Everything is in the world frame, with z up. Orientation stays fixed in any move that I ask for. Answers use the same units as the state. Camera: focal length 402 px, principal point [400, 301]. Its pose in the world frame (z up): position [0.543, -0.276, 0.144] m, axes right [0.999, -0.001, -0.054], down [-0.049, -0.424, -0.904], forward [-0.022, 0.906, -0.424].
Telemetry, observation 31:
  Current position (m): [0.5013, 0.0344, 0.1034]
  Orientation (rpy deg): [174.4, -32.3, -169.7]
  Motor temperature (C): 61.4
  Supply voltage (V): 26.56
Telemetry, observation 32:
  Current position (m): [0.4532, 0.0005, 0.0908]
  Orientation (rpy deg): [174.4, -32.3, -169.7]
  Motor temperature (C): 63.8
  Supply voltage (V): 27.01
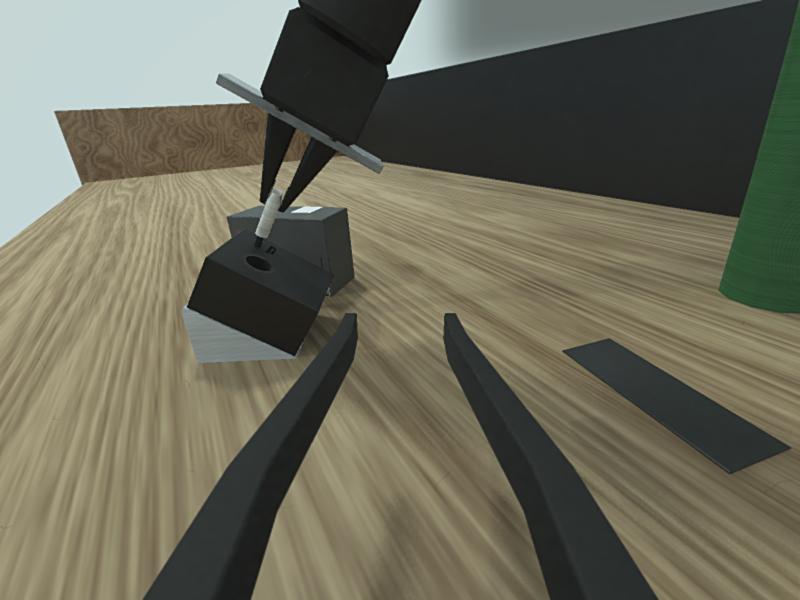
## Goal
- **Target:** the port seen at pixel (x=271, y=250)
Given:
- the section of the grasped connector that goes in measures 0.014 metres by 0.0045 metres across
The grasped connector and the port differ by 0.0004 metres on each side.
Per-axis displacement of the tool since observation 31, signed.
[-0.0481, -0.0339, -0.0126]
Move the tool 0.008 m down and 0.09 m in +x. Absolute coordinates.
[0.5432, 0.0005, 0.0828]
